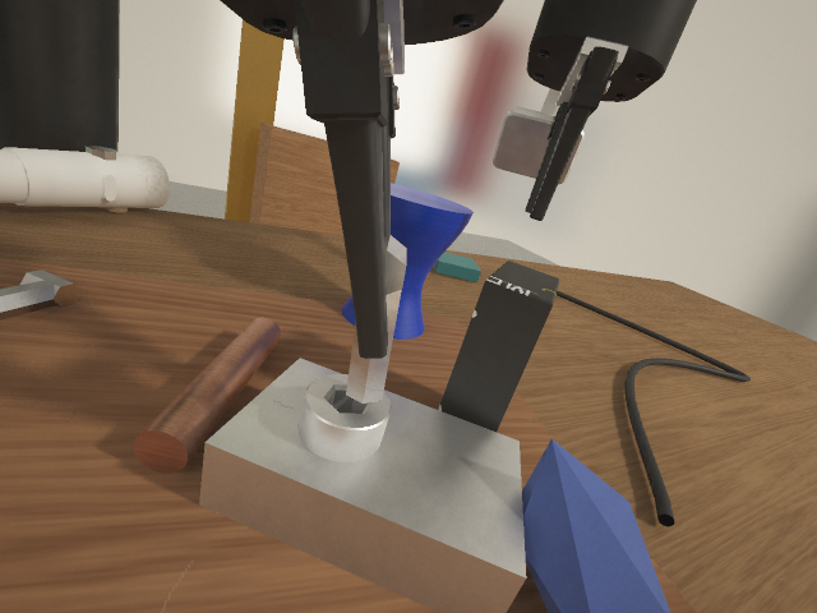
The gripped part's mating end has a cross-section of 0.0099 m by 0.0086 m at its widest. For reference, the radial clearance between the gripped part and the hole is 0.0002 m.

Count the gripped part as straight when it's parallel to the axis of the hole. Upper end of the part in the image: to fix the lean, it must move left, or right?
right
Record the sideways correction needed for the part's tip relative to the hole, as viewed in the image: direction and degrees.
Left, 5°
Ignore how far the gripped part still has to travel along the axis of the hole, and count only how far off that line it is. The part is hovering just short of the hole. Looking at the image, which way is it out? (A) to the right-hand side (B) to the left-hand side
A
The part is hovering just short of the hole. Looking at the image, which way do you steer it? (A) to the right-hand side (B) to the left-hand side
B
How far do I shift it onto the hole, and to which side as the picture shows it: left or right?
3.4 mm to the left
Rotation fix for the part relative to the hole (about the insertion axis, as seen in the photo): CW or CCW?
CW
